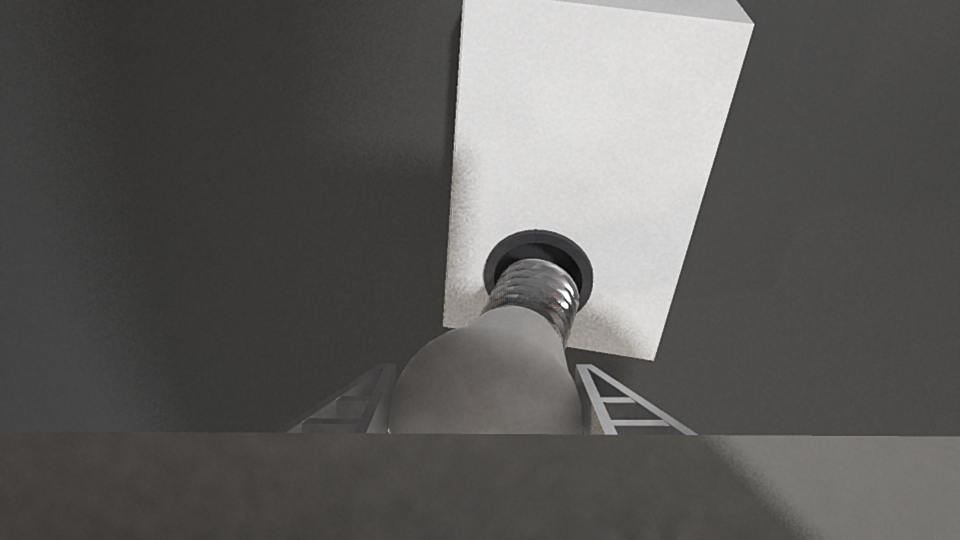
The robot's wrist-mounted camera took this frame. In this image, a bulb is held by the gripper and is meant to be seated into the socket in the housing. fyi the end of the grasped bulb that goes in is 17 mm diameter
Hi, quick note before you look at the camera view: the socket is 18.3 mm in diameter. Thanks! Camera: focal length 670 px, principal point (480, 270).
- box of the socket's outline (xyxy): [493, 242, 582, 316]
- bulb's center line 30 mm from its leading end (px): (496, 395)

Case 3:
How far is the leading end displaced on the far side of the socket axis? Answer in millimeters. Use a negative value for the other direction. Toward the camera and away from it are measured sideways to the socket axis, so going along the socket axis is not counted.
-1

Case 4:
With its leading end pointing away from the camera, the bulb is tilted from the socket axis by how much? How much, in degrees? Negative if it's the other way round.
-1

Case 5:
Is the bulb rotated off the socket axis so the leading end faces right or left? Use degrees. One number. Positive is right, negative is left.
+8
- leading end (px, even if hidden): (538, 292)
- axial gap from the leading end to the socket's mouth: 5 mm
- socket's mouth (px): (537, 280)
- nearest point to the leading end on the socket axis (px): (535, 295)
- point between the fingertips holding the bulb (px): (485, 379)
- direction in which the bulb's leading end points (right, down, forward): [0.30, -0.53, 0.79]
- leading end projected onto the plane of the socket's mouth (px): (540, 278)
